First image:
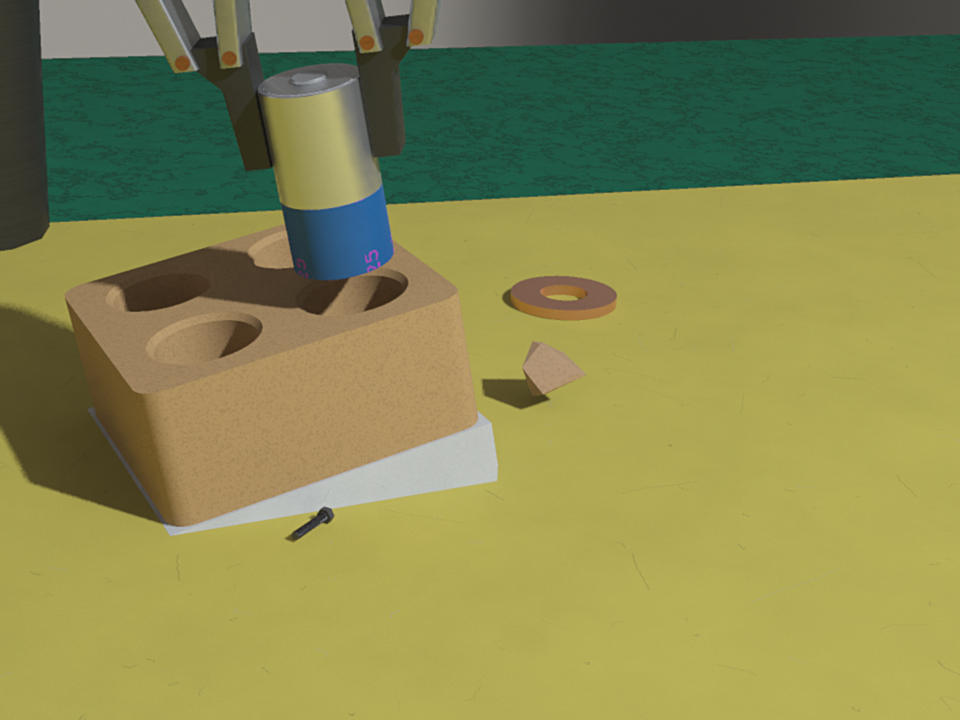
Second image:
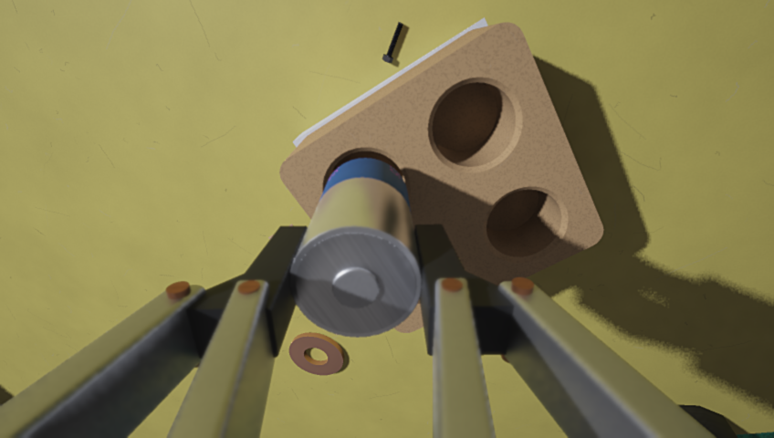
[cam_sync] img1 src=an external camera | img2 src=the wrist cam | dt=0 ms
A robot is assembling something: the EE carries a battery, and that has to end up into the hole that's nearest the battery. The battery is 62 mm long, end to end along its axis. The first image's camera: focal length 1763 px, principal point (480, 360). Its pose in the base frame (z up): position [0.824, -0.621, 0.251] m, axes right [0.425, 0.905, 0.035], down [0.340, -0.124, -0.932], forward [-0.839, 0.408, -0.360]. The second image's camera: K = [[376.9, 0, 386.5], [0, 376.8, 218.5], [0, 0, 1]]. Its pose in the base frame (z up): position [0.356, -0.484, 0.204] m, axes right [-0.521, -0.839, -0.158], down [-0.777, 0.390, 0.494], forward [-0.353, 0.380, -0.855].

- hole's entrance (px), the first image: (351, 291)
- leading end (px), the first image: (344, 259)
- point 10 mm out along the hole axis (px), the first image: (346, 263)
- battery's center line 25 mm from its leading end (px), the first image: (330, 188)
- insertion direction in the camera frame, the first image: [0.14, 0.89, 0.43]
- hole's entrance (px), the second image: (366, 190)
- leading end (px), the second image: (366, 198)
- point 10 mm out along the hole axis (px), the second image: (365, 199)
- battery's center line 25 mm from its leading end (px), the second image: (363, 225)
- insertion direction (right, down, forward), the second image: [-0.01, -0.41, 0.91]
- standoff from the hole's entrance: 12 mm
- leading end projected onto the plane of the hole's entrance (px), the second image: (367, 188)
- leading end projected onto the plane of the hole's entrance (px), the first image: (350, 292)
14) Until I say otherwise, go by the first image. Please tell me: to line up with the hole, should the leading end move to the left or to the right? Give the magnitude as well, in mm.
right, 1 mm
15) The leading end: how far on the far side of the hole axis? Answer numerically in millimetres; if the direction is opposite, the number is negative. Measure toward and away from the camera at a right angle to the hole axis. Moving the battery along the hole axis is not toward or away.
-1
